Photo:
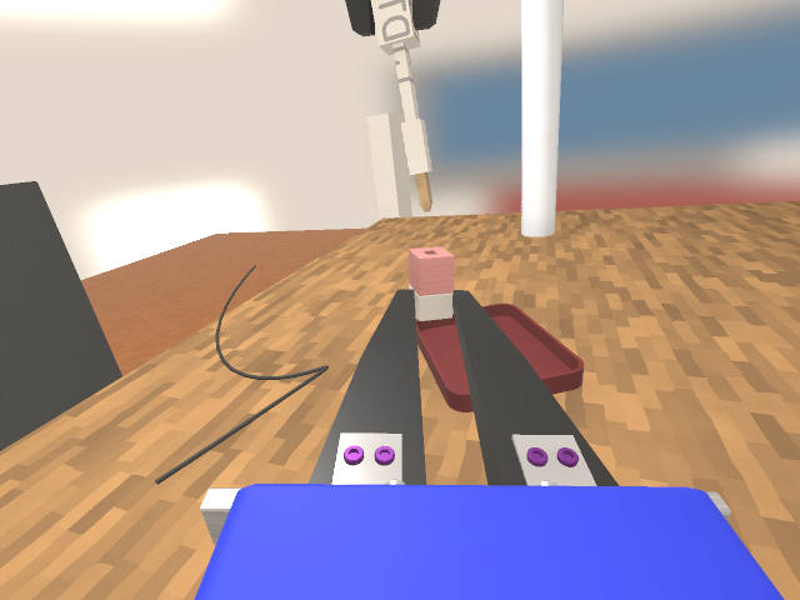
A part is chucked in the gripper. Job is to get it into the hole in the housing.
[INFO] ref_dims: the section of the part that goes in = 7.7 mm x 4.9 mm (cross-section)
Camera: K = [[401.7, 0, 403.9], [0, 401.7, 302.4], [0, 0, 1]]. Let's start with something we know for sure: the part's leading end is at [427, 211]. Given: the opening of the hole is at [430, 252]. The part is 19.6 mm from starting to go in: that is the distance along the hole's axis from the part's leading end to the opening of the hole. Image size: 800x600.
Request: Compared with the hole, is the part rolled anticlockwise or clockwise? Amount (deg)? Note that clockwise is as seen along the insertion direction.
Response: Hard to tell from this view: probably between 46° clockwise and 10° clockwise. A closer look or another angle would help.

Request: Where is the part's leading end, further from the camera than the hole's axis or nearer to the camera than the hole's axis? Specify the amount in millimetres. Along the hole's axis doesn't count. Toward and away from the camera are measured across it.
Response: Unclear from this view: probably between 4 mm nearer and 7 mm further. A closer look or another angle would help.

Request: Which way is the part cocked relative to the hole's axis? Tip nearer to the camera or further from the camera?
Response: nearer

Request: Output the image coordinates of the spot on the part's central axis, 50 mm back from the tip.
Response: [408, 95]

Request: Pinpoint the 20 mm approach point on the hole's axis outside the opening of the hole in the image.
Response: [430, 210]

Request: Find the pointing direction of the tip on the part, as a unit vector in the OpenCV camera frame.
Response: [0.18, 0.94, 0.28]

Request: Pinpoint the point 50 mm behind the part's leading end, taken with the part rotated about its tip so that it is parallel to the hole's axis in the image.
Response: [427, 91]

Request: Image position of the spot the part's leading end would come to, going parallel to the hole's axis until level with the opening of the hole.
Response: [427, 252]

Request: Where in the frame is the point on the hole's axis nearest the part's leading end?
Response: [430, 211]

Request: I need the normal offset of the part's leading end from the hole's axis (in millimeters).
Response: 2 mm
